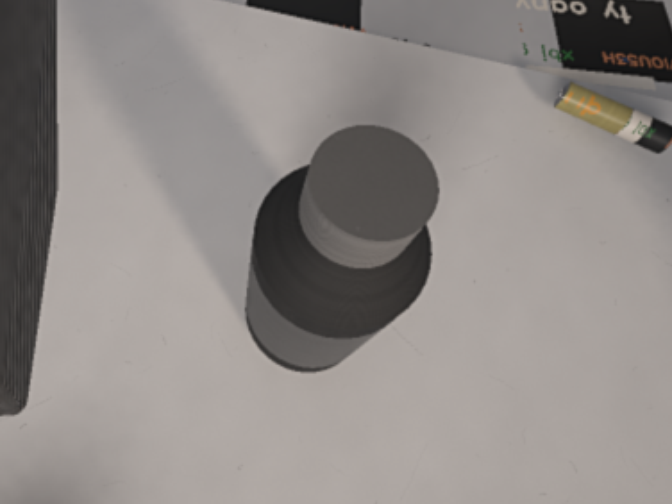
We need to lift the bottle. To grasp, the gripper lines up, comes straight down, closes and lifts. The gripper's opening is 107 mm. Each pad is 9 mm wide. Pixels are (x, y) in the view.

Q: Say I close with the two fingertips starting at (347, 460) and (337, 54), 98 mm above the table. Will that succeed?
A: Yes
